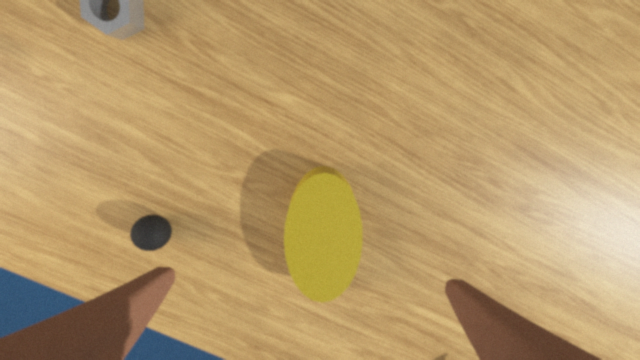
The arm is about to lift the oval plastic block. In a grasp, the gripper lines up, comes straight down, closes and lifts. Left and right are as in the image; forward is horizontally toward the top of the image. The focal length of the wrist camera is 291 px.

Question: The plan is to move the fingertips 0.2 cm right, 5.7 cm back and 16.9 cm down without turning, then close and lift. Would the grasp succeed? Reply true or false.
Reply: true

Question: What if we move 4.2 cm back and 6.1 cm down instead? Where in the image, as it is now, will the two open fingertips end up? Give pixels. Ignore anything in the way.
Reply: [230, 279] and [397, 286]

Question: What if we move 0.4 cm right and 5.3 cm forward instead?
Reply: [167, 134] and [472, 149]

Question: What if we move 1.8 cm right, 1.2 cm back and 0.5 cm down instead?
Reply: [227, 293] and [479, 304]
